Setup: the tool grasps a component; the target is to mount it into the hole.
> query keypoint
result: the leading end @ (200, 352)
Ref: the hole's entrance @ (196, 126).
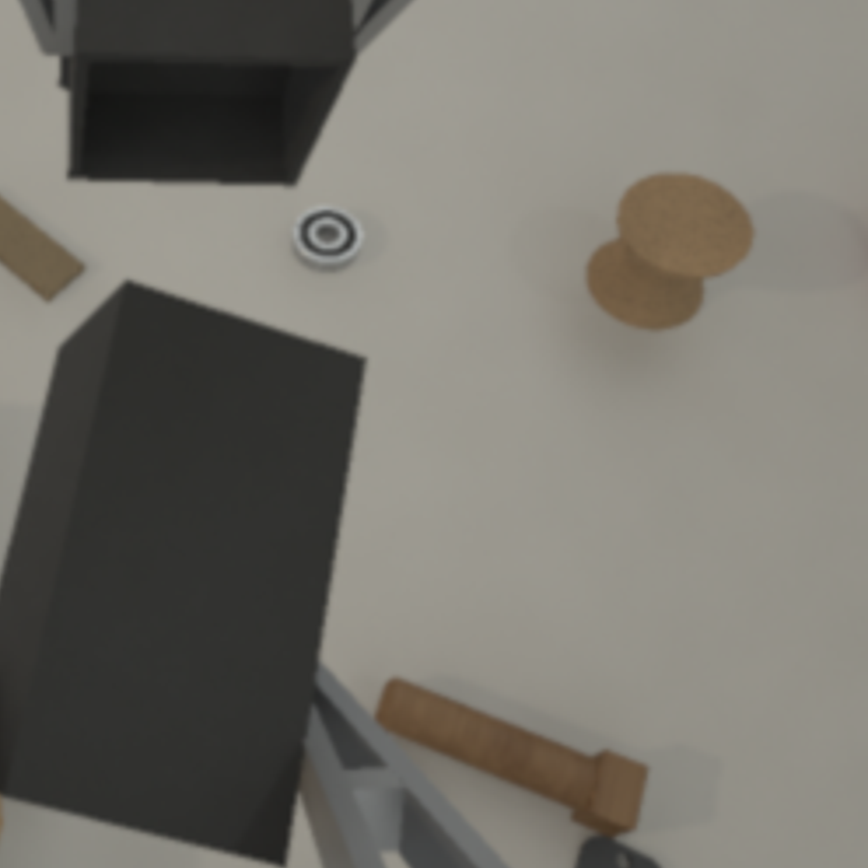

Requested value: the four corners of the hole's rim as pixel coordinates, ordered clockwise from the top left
(88, 60), (339, 66), (286, 181), (79, 175)
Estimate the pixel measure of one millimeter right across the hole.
8.2
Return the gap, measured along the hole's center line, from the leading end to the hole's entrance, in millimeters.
29 mm
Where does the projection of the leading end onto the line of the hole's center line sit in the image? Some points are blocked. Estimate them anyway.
(201, 347)
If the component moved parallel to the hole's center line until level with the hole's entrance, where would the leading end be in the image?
(195, 132)
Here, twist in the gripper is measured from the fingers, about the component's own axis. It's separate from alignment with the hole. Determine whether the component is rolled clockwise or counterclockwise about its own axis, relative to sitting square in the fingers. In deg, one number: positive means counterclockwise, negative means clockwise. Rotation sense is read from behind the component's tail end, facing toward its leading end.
-13.8
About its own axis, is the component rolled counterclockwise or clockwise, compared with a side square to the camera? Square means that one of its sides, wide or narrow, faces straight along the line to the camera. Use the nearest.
Clockwise
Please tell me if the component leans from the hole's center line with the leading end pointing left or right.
Right
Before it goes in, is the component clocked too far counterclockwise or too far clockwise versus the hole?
clockwise
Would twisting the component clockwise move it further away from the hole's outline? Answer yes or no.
Yes
